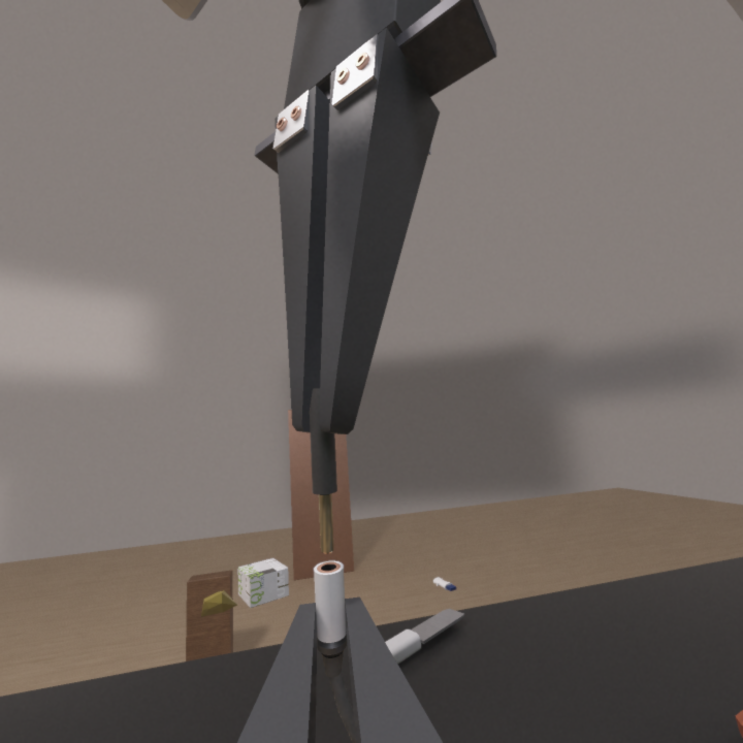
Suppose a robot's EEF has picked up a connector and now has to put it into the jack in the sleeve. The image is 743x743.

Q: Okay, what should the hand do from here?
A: It's lined up and straight, so slide it straight in.
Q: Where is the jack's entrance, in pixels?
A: [328, 567]
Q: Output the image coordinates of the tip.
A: [327, 552]
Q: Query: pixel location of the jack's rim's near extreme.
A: [328, 571]
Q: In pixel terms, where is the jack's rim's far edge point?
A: [328, 564]
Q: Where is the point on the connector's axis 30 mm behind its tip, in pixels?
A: [323, 451]
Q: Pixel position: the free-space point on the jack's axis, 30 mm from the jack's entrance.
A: [324, 467]
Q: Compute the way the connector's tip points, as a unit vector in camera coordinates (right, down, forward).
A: [0.05, 1.00, -0.07]
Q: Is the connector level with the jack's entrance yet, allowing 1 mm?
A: no
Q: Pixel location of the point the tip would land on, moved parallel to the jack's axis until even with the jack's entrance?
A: [328, 567]
